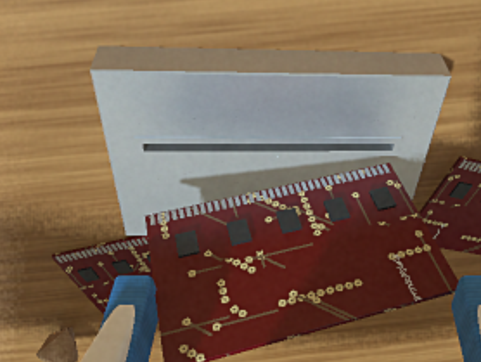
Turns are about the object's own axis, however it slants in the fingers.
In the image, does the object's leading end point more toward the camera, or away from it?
away

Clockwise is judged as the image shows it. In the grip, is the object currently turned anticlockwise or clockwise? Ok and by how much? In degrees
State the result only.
clockwise, 1°

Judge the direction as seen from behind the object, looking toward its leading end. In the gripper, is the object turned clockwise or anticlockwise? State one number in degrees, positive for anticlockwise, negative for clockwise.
-1

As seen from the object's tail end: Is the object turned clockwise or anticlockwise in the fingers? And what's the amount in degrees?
clockwise, 1°
